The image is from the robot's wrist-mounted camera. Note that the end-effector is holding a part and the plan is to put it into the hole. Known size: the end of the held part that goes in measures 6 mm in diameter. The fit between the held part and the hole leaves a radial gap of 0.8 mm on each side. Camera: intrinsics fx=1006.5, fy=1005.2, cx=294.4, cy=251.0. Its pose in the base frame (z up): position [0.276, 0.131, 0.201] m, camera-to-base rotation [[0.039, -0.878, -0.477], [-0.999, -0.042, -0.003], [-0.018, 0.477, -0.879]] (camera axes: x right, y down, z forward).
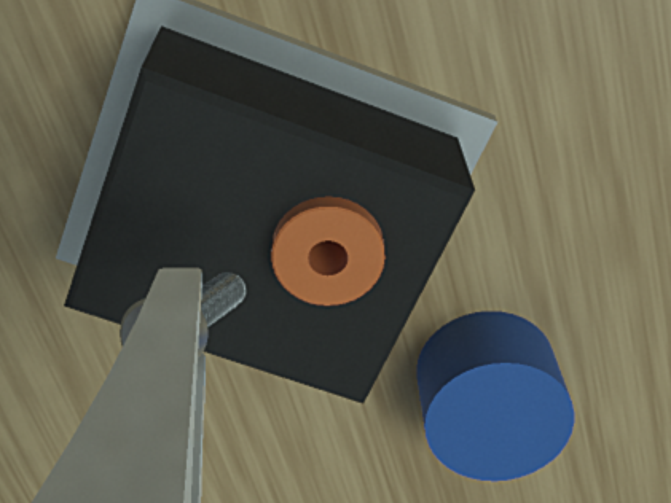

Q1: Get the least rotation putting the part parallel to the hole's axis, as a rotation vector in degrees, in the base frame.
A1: [16, -16, 0]

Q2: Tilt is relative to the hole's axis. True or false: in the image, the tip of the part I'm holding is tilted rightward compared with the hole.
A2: True

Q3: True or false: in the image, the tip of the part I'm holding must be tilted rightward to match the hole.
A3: False

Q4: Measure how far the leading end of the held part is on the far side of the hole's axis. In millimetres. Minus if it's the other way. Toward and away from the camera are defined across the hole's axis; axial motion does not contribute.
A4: -4.9

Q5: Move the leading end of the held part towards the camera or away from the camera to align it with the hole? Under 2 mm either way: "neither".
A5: Away

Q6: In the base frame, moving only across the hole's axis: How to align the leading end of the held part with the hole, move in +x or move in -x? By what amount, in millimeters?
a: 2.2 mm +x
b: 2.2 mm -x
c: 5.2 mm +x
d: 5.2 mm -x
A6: d

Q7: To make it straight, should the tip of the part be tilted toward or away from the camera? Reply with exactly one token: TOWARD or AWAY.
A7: TOWARD

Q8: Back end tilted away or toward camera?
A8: toward
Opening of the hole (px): (328, 258)
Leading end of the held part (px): (229, 289)
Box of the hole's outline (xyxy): [308, 240, 348, 275]
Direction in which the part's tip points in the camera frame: [0.27, -0.19, 0.94]
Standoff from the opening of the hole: 21.5 mm
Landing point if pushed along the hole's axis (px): (238, 229)
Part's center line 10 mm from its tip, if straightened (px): (224, 321)
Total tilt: 22.4°
